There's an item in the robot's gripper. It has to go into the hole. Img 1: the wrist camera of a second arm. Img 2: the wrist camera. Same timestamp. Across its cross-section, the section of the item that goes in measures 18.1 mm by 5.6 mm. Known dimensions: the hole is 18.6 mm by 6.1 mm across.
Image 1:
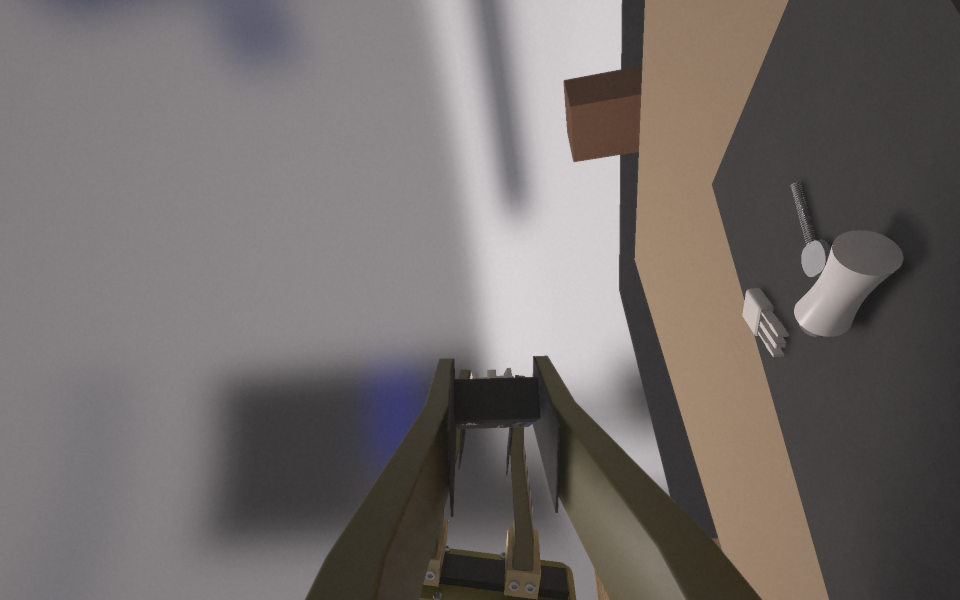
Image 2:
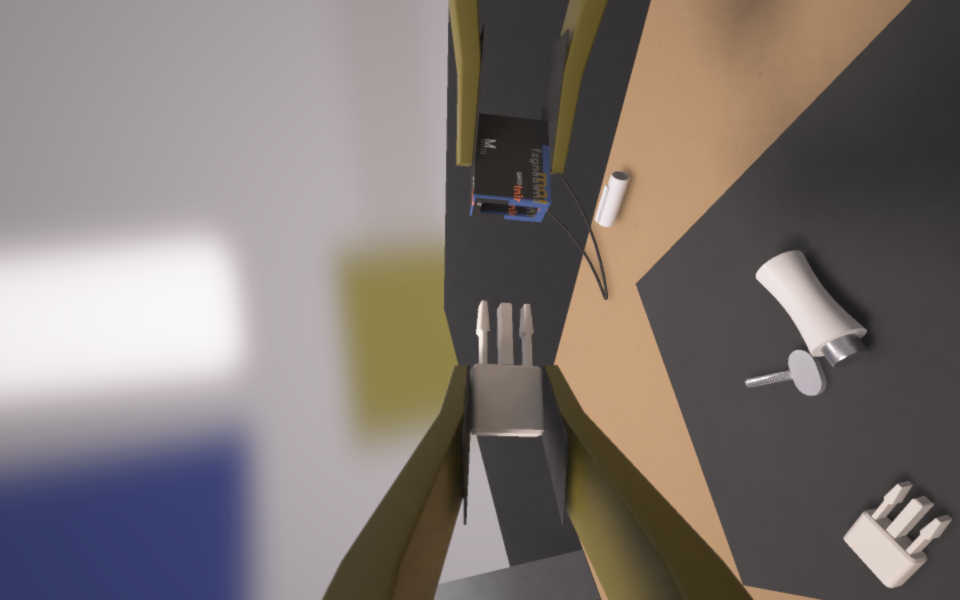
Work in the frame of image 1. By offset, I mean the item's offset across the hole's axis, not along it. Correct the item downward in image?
Yes

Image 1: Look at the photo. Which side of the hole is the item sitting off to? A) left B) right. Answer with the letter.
B
